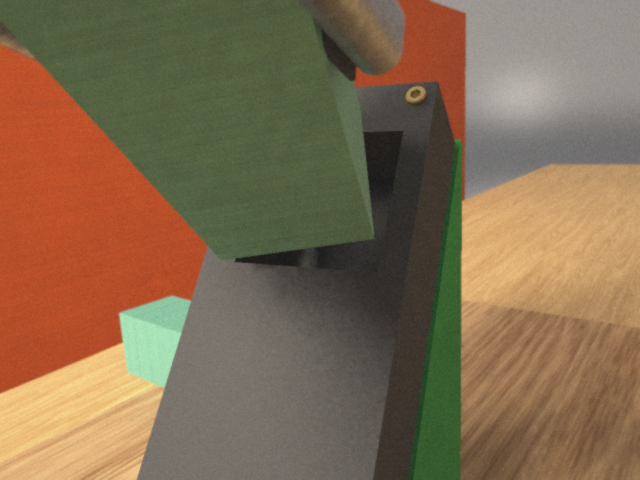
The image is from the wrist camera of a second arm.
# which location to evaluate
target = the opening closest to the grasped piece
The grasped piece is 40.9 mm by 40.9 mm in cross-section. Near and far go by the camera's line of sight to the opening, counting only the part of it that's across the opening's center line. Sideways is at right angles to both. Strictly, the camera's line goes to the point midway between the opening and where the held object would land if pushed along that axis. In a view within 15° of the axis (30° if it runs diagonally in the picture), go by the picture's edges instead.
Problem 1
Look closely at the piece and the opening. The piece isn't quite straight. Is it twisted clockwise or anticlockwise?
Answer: anticlockwise
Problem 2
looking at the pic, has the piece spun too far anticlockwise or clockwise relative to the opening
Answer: anticlockwise
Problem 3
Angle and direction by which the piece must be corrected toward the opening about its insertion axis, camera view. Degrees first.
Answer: 16° clockwise
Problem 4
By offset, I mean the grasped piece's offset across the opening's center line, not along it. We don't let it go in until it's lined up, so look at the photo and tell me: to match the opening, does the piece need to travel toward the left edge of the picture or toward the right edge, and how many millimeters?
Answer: Toward the right edge, 3 mm
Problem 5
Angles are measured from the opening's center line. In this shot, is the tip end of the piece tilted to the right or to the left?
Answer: It's tilted to the left.
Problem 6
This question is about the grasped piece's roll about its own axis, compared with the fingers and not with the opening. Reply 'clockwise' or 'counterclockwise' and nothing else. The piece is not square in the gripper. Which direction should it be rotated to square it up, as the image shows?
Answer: clockwise
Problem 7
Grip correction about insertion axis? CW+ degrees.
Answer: +16°
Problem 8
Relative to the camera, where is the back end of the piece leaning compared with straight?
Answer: Toward the camera
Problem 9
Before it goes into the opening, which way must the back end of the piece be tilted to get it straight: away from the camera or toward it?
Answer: The back end must be tilted 5° away from the camera.
